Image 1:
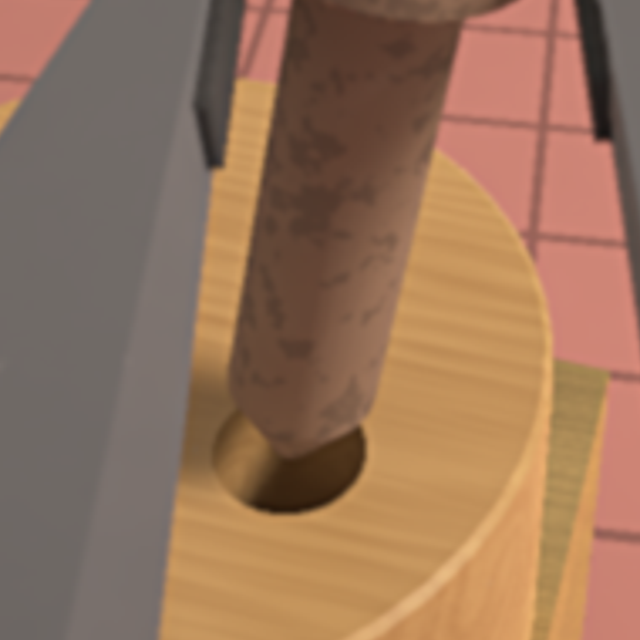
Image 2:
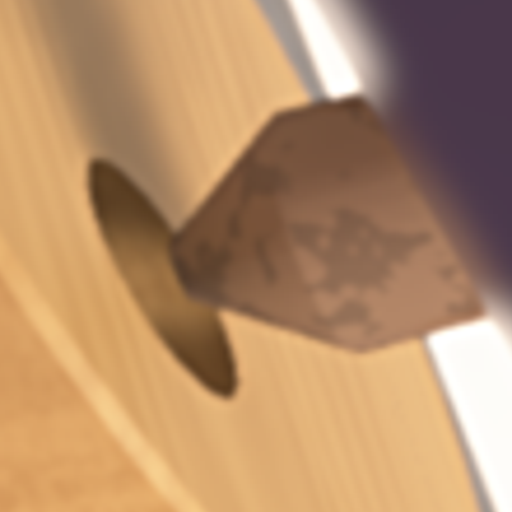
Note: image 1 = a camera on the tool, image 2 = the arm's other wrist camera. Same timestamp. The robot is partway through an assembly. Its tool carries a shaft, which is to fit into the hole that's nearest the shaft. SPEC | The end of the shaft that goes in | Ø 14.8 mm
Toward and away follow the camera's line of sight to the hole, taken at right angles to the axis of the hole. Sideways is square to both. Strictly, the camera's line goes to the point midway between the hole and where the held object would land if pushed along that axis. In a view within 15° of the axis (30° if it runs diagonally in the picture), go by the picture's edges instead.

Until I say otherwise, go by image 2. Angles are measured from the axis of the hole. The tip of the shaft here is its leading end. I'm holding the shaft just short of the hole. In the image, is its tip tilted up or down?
Up

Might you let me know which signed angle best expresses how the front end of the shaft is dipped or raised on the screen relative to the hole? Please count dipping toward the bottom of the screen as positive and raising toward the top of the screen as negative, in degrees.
-9°

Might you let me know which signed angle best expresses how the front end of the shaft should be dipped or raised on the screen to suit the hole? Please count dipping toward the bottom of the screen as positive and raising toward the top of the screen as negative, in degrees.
+9°
